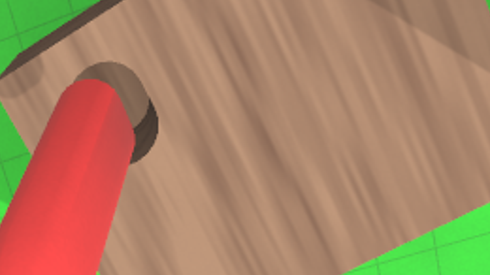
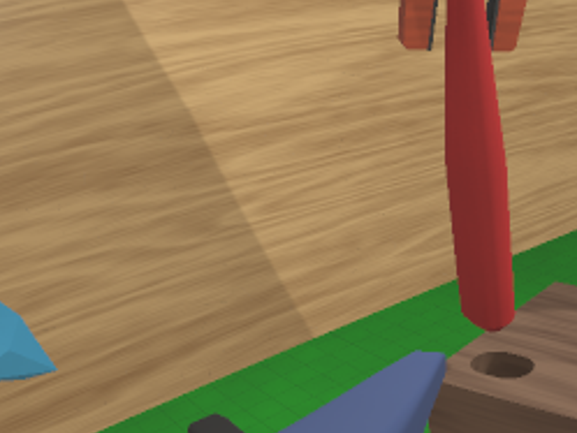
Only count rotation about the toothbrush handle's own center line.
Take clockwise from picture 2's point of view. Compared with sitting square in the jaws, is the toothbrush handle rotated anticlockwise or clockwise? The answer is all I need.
anticlockwise
